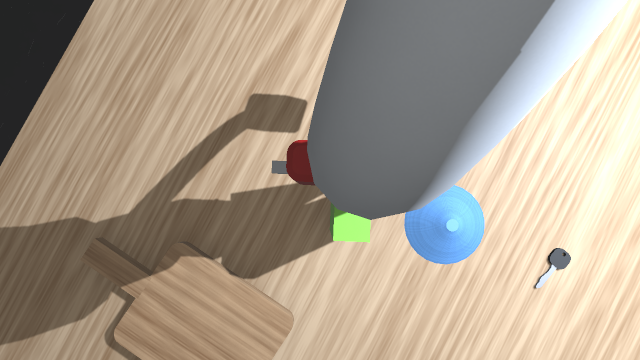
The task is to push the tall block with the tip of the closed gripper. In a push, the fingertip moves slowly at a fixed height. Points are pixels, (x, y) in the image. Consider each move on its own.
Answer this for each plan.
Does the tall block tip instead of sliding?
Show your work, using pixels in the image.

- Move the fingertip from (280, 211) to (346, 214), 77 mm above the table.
Center of mass: (347, 214)
The push is 77 mm up, and the edge of the base is 14 mm past the center of mass.
Tipping takes table friction over about 0.2, and most tables have more.
Answer: Yes

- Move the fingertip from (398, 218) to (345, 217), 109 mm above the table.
Center of mass: (347, 214)
The push is 109 mm up, and the edge of the base is 14 mm past the center of mass.
Tipping takes table friction over about 0.1, and most tables have more.
Answer: Yes
